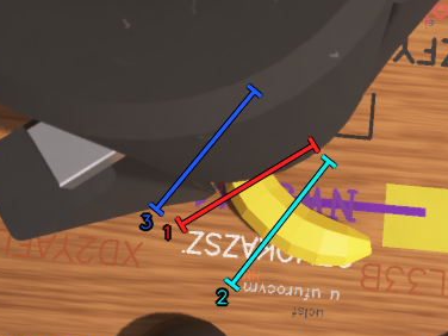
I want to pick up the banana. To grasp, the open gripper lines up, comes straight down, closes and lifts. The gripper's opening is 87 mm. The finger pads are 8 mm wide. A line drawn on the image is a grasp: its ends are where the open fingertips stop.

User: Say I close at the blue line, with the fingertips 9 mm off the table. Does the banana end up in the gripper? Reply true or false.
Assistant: false
